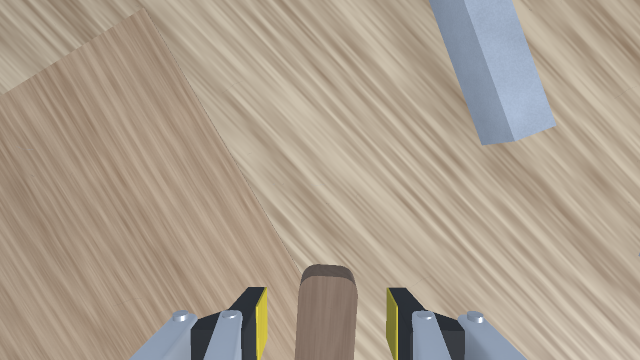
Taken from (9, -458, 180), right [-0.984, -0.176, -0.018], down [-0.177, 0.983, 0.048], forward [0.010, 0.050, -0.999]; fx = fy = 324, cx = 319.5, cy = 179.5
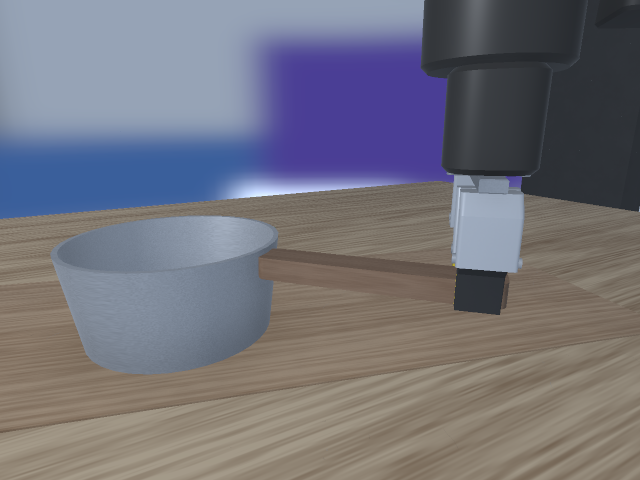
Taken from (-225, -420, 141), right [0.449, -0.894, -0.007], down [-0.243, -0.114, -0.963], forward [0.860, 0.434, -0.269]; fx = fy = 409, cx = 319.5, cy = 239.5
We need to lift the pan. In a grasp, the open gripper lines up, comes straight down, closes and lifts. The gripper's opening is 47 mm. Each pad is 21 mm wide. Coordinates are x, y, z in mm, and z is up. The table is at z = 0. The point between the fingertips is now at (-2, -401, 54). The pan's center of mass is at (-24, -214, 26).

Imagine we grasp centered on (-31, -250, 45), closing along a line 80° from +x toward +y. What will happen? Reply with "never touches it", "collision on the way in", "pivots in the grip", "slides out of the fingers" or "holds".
collision on the way in
